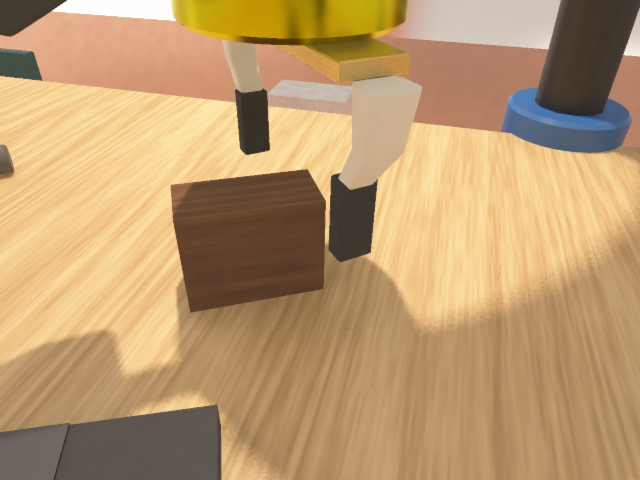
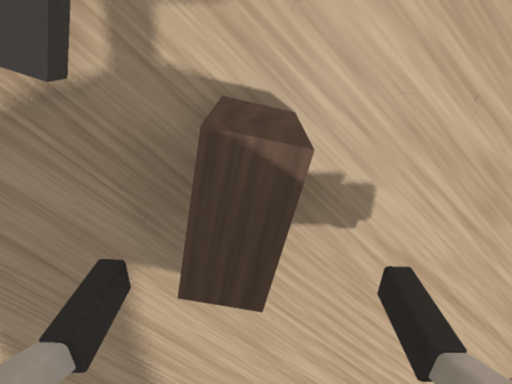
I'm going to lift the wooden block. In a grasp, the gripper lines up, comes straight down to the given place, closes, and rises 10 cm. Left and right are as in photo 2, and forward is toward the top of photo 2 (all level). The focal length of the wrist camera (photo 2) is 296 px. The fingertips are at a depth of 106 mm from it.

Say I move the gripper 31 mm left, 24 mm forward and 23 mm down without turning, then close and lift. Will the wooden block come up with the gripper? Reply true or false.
true
